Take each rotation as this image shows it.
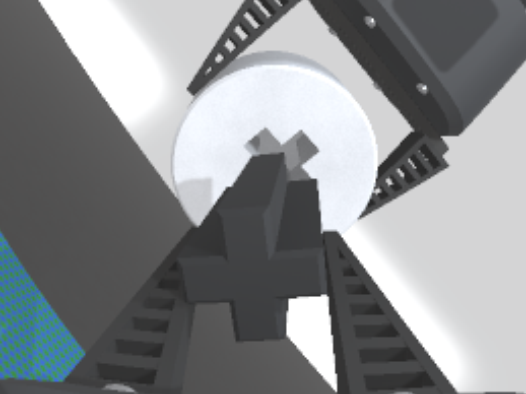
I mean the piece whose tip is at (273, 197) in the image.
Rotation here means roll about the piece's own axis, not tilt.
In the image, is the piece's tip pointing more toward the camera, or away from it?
Away
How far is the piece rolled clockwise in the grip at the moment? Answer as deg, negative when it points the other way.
-8
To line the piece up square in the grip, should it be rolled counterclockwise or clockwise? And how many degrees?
Clockwise, 8 deg
